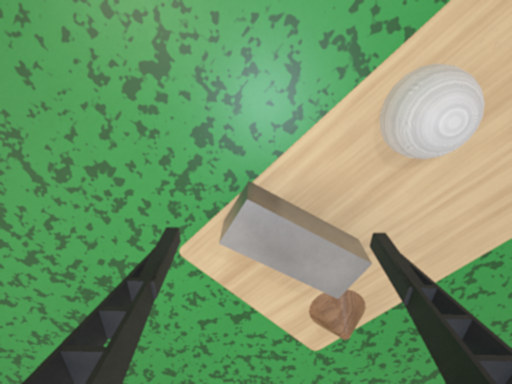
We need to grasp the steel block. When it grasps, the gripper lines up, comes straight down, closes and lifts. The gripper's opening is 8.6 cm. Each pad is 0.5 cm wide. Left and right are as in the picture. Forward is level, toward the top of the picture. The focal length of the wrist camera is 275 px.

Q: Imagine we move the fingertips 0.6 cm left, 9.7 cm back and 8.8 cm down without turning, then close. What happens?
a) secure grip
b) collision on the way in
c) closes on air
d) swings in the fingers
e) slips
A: b

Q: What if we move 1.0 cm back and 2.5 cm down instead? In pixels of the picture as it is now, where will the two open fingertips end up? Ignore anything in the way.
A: [194, 223] and [350, 227]

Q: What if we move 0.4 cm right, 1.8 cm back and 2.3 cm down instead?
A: [201, 238] and [356, 242]

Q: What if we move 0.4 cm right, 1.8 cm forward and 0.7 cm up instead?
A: [180, 208] and [394, 213]

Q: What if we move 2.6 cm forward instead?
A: [172, 181] and [382, 186]

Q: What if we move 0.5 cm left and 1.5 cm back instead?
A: [174, 260] and [354, 264]

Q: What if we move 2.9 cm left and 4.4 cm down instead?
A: [150, 192] and [295, 195]

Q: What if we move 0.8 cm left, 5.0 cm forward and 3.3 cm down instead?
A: [168, 108] and [347, 113]
